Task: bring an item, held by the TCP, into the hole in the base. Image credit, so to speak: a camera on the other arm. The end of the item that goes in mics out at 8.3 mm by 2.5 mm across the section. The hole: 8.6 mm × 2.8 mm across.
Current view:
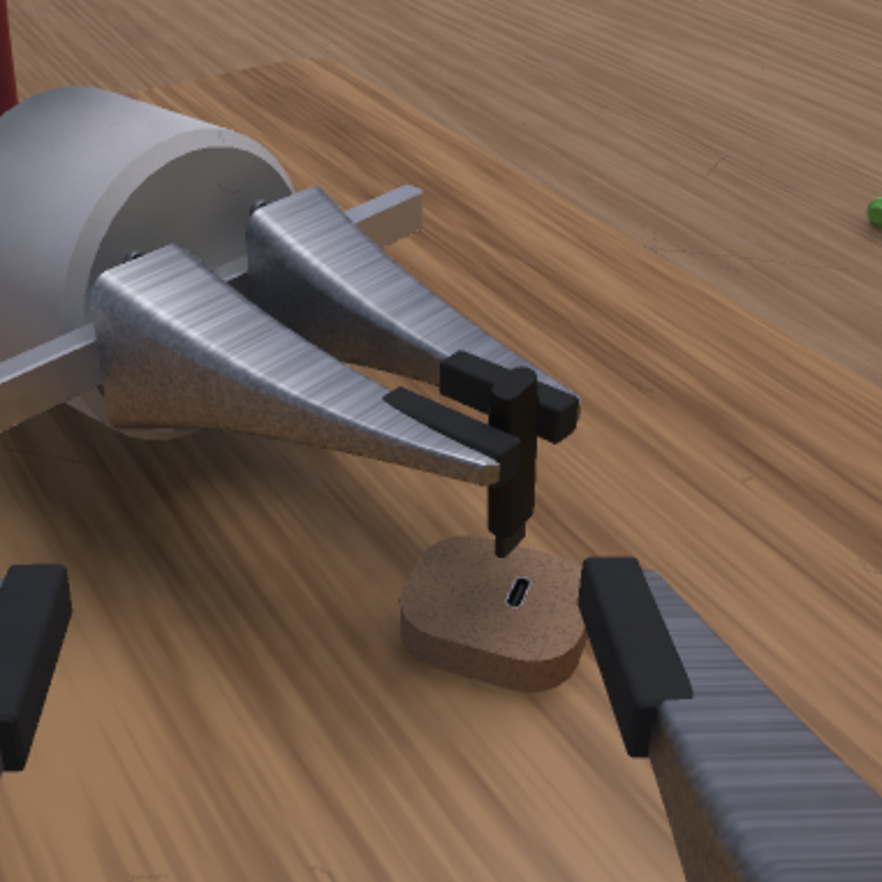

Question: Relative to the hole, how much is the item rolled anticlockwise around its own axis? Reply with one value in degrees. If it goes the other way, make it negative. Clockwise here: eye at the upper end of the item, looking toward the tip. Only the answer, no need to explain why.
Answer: -18.2
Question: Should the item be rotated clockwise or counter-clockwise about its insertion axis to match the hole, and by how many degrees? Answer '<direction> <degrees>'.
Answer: counter-clockwise 18.2
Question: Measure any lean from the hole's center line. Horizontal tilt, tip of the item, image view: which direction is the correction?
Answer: Left
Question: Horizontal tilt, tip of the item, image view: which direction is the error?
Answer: Right
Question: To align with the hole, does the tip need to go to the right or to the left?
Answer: Right
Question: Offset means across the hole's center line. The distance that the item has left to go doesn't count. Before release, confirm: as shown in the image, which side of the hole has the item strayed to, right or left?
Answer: Left
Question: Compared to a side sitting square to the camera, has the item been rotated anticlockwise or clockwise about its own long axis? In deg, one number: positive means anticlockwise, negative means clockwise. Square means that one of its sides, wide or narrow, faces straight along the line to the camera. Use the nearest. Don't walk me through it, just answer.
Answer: -34.8
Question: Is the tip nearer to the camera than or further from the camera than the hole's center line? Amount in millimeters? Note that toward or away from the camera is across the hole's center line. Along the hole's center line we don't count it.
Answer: Further, 0.7 mm
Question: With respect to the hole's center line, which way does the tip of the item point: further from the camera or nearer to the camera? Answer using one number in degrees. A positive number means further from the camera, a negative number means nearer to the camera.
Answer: 6.5
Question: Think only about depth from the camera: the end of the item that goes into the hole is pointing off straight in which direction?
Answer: Away from the camera
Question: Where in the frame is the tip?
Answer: (510, 545)
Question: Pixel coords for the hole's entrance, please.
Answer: (518, 592)
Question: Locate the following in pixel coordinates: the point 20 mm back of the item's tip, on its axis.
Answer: (512, 471)
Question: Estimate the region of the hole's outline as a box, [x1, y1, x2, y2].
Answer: [507, 578, 529, 606]
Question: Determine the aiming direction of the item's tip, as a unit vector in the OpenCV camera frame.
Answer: [0.06, 0.70, 0.71]
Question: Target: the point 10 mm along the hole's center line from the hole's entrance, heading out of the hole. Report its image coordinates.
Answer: (521, 555)
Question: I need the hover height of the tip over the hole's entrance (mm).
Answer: 11.8 mm
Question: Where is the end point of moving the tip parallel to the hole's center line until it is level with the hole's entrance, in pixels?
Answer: (507, 588)
